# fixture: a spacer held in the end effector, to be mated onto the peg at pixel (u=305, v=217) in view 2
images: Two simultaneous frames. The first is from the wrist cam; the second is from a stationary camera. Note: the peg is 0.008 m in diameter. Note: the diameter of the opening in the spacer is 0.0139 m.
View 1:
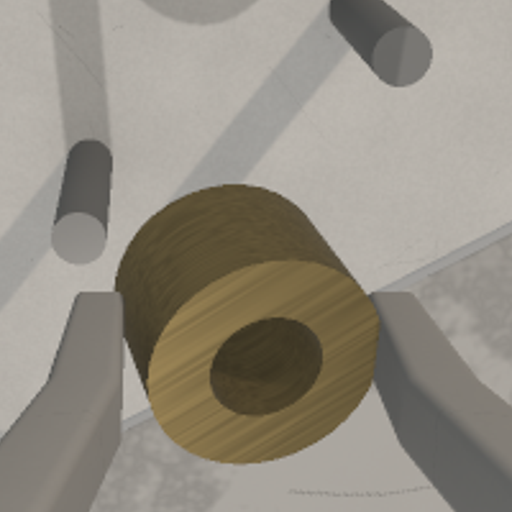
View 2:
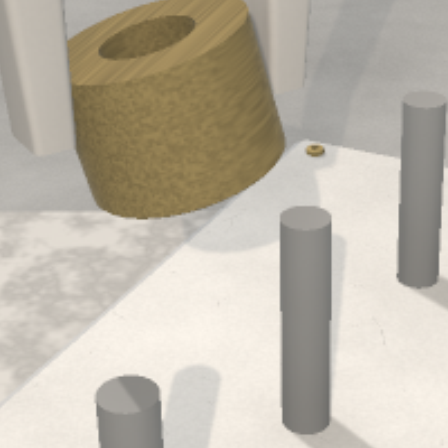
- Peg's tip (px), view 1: x=78, y=239
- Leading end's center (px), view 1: x=219, y=282
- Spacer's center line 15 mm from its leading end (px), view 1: x=253, y=343
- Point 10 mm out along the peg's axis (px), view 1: x=75, y=265
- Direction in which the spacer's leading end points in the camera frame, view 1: [-0.21, -0.53, 0.82]
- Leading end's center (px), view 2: x=189, y=166
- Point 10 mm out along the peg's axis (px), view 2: x=305, y=158
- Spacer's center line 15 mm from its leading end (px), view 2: x=158, y=72
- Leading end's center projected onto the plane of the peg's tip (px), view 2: x=192, y=249
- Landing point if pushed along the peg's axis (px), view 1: x=213, y=245
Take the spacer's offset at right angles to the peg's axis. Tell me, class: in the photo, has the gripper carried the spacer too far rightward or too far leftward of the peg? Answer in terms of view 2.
It has carried it too far leftward.
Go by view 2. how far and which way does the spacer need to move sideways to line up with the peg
17.0 mm right
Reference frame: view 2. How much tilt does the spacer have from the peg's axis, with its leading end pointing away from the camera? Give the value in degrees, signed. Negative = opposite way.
0
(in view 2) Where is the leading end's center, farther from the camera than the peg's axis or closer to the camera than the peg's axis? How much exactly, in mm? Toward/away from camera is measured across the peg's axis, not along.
9.1 mm closer
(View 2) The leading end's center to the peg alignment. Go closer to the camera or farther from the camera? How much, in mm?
9.1 mm farther
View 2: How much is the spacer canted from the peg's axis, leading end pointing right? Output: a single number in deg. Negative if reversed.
14
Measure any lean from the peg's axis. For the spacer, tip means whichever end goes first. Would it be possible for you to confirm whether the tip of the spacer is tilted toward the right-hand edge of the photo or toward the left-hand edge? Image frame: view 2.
It is tilted toward the right-hand edge.
